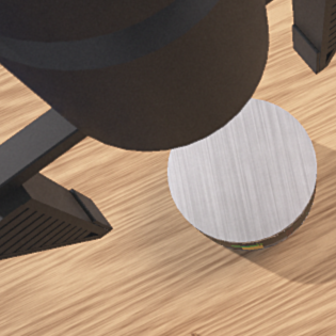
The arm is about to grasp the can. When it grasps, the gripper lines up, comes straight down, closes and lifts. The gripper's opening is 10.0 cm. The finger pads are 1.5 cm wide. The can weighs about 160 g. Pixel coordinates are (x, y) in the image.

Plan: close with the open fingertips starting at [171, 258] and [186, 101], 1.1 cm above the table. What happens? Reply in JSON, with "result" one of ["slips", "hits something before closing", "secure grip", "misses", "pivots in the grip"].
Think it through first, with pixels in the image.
Way in: clear.
The fingers overlap it by 2.4 cm from their tips.
They meet a corner or a slope.
That's too steep for friction to hold.
Answer: {"result": "slips"}
